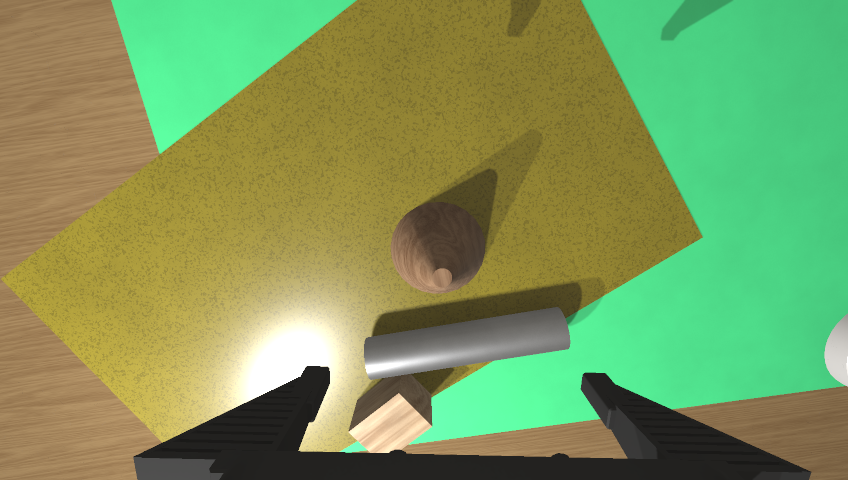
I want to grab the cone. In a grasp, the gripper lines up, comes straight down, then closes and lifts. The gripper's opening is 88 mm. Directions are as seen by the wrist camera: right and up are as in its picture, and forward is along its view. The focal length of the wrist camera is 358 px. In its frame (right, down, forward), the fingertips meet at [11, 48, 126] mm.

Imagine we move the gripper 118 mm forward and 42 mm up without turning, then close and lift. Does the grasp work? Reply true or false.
false

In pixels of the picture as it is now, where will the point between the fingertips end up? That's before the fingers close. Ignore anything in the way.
[440, 249]

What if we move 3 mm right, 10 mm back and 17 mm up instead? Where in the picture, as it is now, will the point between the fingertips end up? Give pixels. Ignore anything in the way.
[467, 337]

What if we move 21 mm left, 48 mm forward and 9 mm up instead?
[403, 321]
